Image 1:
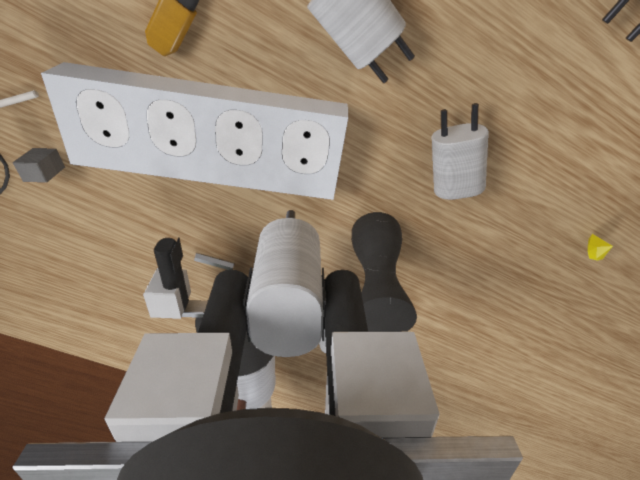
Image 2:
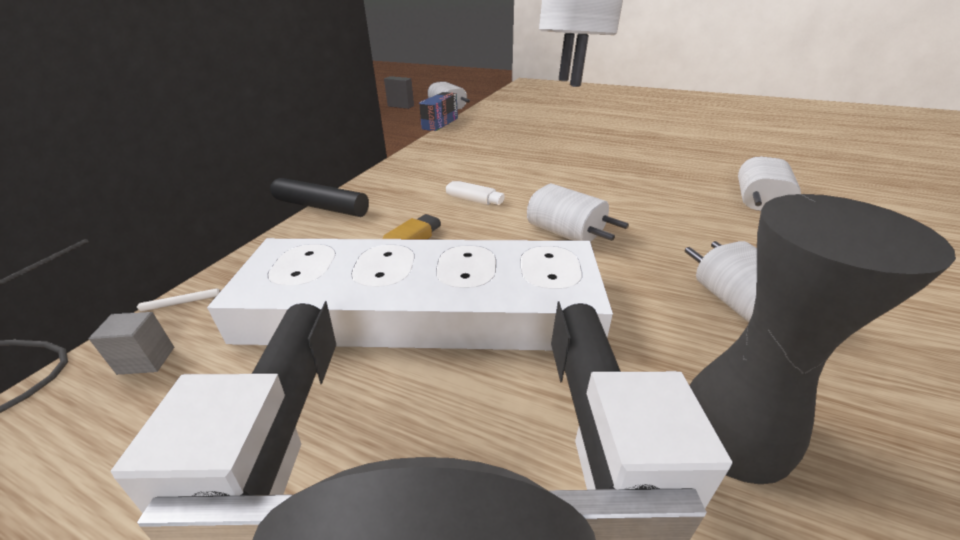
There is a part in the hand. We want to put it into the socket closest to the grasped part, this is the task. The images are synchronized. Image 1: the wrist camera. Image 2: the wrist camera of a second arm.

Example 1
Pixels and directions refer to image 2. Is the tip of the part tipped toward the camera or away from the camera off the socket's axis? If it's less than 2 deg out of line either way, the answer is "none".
toward
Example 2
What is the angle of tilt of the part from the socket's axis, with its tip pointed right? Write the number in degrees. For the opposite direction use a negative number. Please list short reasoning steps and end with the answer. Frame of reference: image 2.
Tip at (568, 83)
20 mm back along its center line: (577, 25)
If it were straight, that would be at (574, 26)
The difference has a component of 2.5 px right
At about 2.73 px/mm, that's 2.5 / 2.73 = 0.9 mm
Its tail end leans asin(0.9 / 20) = 3° that way, so its tip points left
Answer: -3
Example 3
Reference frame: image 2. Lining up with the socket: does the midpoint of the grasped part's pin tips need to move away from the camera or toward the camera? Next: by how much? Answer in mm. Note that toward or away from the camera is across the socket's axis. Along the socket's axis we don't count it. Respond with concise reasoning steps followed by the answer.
Image 2: tip at (568, 83), socket at (550, 265)
Image 1: tip at (291, 230), socket at (305, 148)
Let g be the gap along the axis, d the offset away from image 2's camera, and s the offset to the right in image 2
s ≈ 0.1 mm
In image 2 it looks 72.9 mm out along the axis: 0.82 g + 0.57 d = 72.9
In image 1 it looks 39.0 mm out along the axis: 0.44 g - 0.89 d + 0.08 s = 39.0
Solving: g = 88.8 mm, d = 0.1 mm
Answer: toward, 0.1 mm
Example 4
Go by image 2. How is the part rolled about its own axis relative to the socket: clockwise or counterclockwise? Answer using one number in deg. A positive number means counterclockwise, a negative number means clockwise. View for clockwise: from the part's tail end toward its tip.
6
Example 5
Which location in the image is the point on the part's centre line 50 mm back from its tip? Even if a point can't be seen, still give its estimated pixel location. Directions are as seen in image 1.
(286, 302)
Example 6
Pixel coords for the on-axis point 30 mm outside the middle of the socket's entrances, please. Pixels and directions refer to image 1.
(301, 170)
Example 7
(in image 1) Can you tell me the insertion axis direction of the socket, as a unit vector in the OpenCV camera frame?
[0.05, -0.63, 0.77]
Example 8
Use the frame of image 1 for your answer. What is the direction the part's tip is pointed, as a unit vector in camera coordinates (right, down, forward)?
[-0.03, -0.55, 0.83]
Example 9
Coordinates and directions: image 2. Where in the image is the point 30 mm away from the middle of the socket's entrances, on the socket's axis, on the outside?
(555, 214)
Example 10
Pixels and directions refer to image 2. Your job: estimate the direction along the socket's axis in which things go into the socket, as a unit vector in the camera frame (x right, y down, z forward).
[0.02, 0.81, 0.58]
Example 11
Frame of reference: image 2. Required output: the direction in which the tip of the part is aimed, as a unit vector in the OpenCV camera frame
[-0.05, 0.87, 0.49]
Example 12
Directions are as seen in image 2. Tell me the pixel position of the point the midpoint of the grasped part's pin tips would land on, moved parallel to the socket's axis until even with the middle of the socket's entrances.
(550, 265)
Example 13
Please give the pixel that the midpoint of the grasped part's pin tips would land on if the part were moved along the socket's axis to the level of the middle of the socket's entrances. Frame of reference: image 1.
(305, 148)
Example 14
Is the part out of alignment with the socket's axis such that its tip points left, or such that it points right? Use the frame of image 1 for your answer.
left
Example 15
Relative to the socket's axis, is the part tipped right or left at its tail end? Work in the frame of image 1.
right
